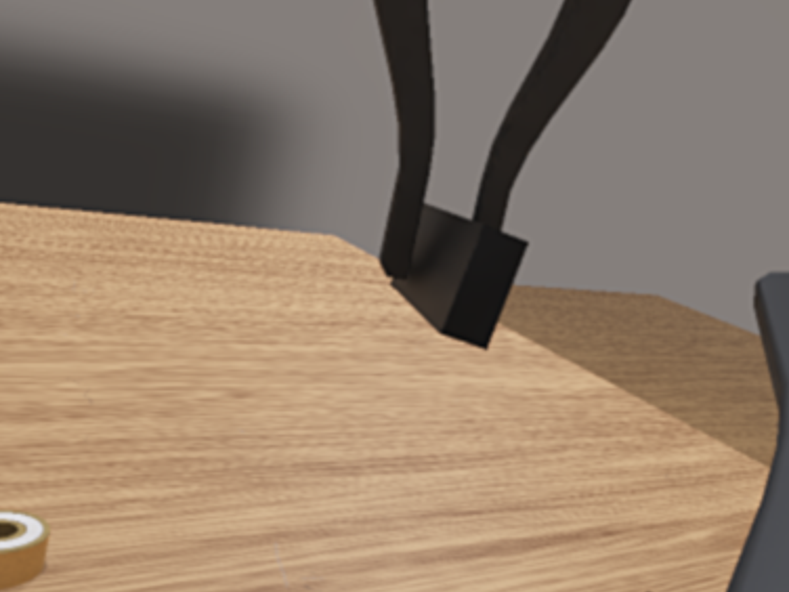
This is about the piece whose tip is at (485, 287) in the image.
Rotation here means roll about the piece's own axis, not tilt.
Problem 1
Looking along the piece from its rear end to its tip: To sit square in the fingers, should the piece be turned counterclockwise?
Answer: No

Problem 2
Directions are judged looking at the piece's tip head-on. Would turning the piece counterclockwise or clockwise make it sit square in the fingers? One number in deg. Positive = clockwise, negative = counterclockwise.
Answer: -11

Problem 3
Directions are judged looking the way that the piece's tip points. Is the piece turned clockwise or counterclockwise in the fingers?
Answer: Counterclockwise
